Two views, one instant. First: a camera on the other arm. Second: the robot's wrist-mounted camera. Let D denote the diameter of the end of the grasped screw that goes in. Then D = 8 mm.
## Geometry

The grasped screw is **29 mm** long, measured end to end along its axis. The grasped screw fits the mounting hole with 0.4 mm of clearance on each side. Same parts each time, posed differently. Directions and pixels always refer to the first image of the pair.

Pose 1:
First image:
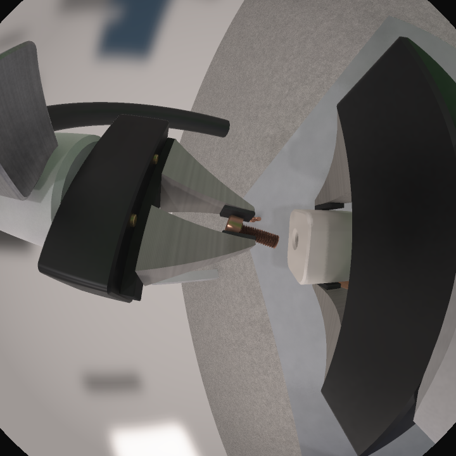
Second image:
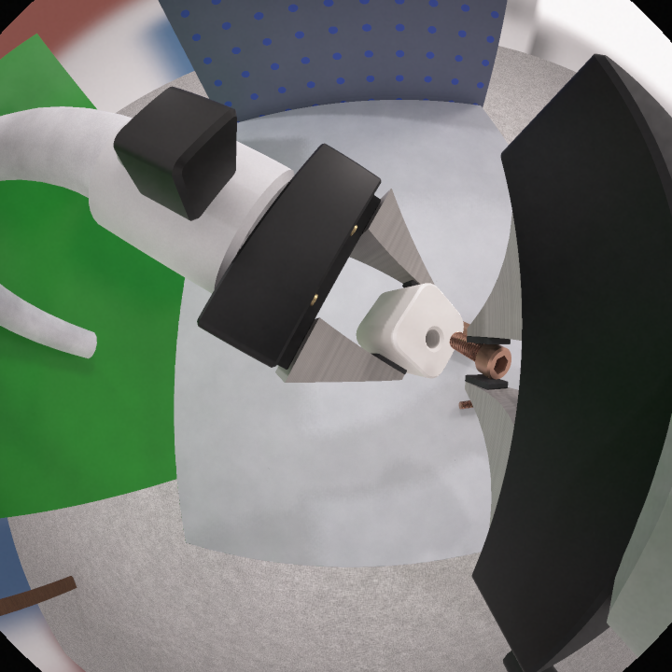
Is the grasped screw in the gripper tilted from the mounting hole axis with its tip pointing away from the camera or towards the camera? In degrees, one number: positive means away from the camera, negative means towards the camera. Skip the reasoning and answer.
3
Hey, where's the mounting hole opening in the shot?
(294, 239)
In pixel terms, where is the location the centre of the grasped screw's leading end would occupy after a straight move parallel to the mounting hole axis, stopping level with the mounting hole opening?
(292, 242)

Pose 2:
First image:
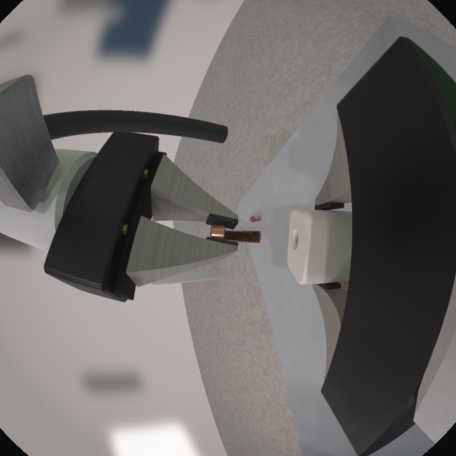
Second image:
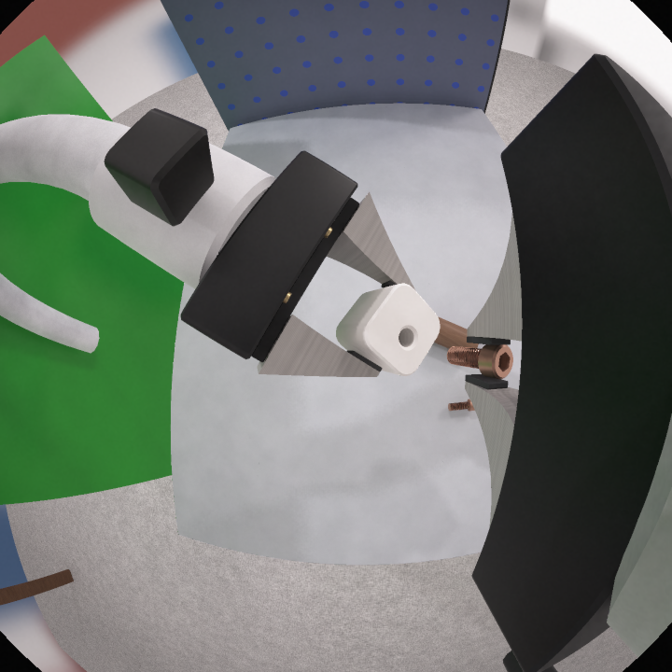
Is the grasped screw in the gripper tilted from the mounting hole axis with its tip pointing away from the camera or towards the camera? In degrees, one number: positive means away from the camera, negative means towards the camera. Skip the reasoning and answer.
4
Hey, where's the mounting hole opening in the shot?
(294, 239)
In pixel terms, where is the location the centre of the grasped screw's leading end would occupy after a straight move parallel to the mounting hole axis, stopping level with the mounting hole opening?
(288, 237)

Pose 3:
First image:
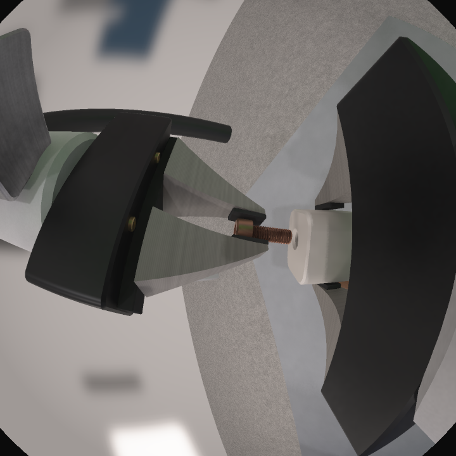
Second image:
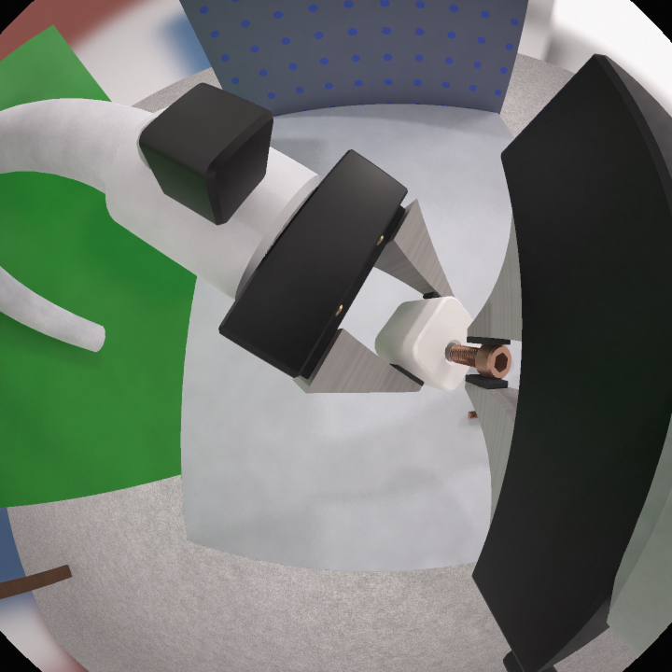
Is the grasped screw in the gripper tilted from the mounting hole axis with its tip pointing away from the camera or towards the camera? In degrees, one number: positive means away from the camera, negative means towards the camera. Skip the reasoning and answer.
9
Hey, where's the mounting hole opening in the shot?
(294, 239)
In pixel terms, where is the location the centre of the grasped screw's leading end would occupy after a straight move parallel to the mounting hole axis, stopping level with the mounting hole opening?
(296, 237)

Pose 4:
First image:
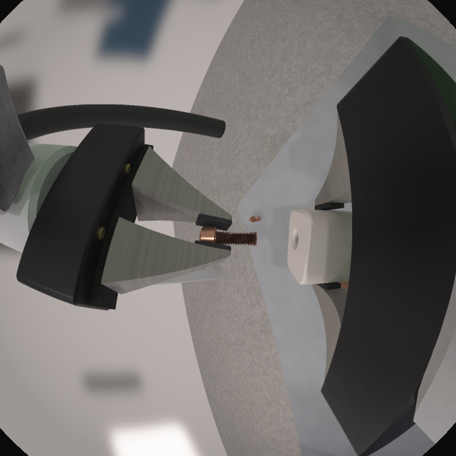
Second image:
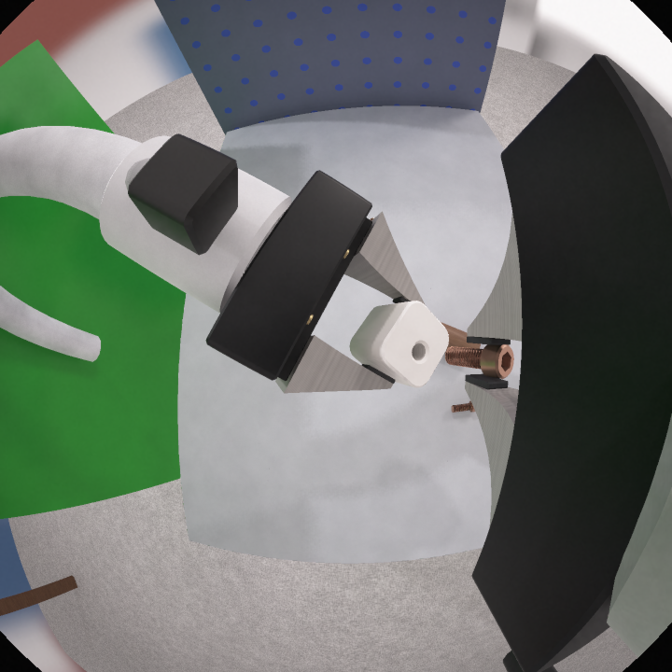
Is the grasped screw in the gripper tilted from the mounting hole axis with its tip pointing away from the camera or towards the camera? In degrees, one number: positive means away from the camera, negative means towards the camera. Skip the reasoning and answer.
0
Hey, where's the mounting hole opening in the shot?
(294, 239)
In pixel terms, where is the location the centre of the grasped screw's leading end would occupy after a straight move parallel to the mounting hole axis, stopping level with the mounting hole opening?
(294, 239)

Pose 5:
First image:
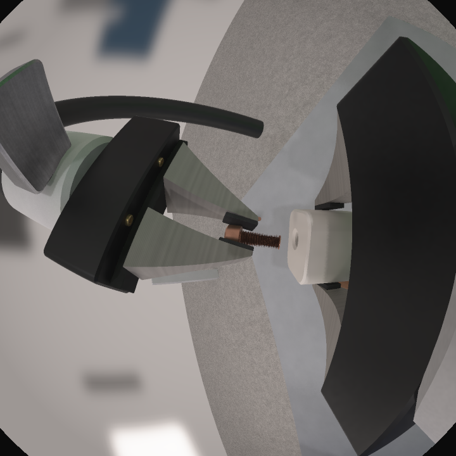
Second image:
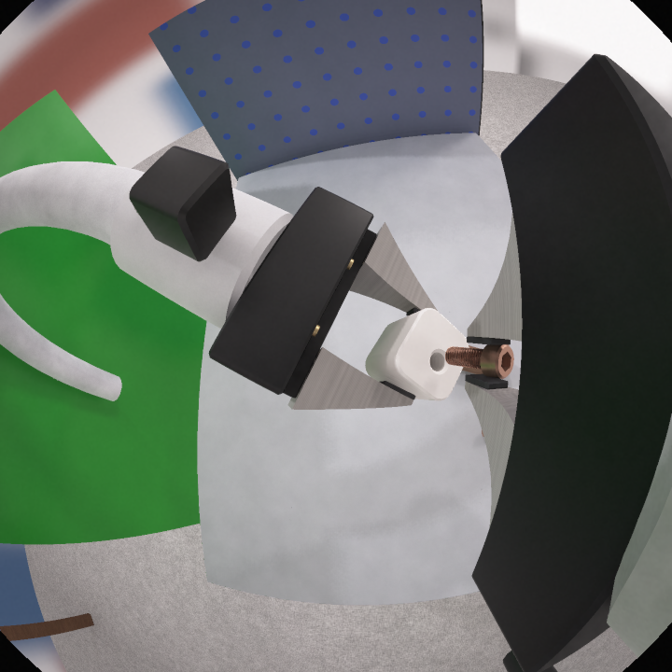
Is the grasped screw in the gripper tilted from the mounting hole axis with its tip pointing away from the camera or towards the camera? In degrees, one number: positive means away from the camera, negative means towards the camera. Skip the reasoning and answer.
-9
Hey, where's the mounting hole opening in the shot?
(294, 239)
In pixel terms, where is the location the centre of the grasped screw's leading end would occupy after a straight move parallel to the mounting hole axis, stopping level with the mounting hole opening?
(295, 242)
